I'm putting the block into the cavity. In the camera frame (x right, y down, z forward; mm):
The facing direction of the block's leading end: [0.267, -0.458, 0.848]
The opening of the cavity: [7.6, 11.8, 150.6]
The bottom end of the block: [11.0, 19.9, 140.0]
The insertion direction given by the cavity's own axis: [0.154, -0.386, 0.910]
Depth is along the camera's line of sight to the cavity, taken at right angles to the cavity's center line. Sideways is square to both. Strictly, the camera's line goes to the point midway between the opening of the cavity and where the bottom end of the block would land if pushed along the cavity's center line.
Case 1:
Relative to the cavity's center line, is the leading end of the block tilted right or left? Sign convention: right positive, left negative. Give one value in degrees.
+5.8

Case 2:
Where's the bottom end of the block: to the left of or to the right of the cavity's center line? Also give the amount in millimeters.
right, 6 mm

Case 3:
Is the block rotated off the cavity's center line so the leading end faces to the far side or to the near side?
near side

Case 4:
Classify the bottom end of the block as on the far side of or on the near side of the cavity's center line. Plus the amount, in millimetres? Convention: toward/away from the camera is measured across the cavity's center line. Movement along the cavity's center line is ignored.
far side, 3 mm
